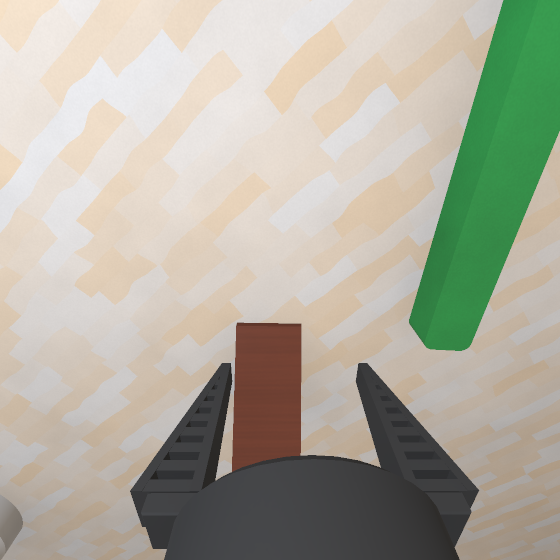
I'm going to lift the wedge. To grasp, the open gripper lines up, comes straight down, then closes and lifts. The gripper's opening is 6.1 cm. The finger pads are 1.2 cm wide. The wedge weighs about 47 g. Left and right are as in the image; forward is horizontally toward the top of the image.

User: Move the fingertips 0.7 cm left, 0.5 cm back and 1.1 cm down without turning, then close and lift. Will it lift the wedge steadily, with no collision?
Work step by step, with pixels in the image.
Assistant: Open fingertips: (221, 365) and (337, 365)
Their height above the table: 1.2 cm
Way in: clear.
The fingers overlap it by 0.6 cm from their tips.
Width at the pads: 3.4 cm
Once gripped, the pads press on it about 5° from head-on.
Weight: about 47 g
Center of mass: (267, 402), 2.3 cm horizontally from the middle of where it's gripped
The pads can hold that.
Answer: Yes
